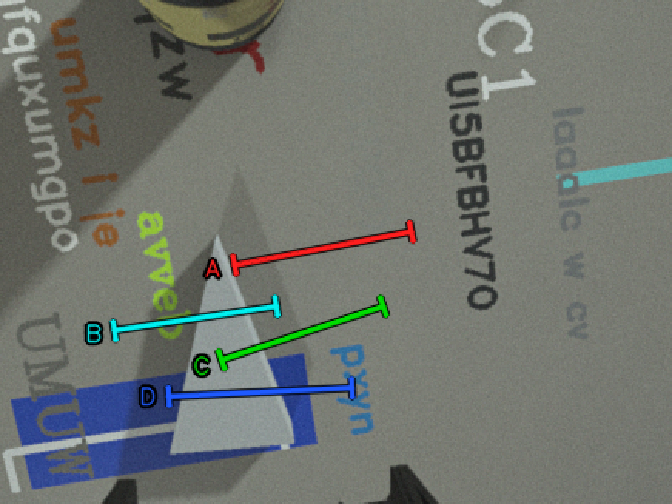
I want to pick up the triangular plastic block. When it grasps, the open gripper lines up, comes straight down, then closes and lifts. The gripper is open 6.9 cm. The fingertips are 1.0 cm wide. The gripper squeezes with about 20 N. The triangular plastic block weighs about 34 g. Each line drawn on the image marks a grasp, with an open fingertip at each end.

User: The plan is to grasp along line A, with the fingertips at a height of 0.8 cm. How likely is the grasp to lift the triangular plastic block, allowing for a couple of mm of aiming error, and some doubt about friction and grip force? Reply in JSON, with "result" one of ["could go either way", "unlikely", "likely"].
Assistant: {"result": "unlikely"}
